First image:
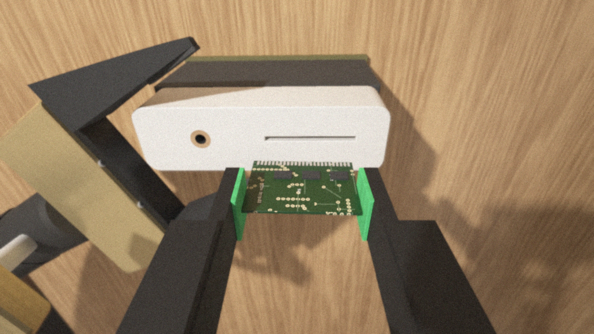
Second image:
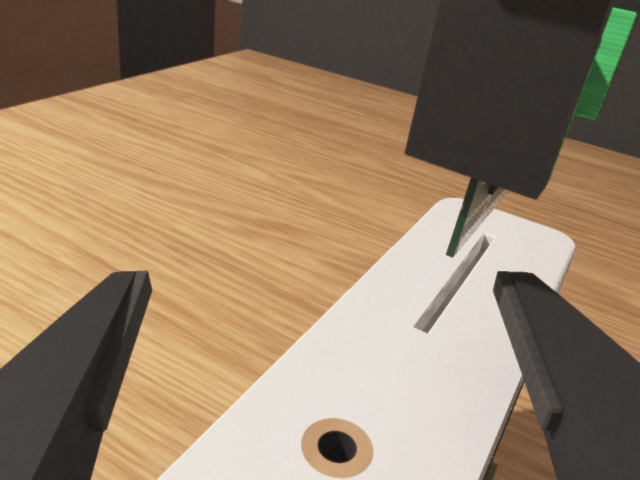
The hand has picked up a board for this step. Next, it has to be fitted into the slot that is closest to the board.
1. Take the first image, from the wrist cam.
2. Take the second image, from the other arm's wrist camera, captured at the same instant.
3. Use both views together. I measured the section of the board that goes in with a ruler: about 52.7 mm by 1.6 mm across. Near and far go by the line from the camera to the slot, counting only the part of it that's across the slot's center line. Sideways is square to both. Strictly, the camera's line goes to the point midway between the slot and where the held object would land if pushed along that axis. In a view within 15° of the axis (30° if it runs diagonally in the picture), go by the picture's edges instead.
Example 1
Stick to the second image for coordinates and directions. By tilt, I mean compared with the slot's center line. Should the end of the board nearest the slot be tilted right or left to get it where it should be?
right
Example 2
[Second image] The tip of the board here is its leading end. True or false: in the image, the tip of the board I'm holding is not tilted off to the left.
False
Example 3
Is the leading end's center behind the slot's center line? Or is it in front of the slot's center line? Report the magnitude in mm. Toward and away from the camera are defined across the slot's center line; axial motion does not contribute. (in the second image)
4.6 mm in front
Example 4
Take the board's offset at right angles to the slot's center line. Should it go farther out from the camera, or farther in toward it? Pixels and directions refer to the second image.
Farther out from the camera, 4.6 mm.
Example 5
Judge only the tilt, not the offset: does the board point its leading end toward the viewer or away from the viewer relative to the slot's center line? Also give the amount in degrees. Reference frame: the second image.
1° away
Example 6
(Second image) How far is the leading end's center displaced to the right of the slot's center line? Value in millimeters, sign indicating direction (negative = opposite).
1.9
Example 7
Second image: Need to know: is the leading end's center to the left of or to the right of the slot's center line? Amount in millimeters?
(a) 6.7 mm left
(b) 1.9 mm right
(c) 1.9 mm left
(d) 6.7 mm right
b
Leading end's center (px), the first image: (302,162)
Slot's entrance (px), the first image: (310,139)
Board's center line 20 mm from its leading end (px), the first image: (302,185)
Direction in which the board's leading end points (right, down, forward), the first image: [0.03, -0.58, 0.81]
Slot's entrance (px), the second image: (460,275)
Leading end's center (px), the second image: (489,210)
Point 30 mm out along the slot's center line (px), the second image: (492,169)
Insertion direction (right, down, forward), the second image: [-0.12, 0.85, 0.51]
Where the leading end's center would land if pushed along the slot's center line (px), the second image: (465,287)
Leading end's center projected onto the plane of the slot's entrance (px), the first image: (303,143)
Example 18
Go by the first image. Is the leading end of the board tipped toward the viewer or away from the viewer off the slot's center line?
Toward
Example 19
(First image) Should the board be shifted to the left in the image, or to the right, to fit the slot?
It should be shifted to the right.
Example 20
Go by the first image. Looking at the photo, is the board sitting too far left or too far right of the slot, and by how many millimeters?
Too far left, 4.2 mm
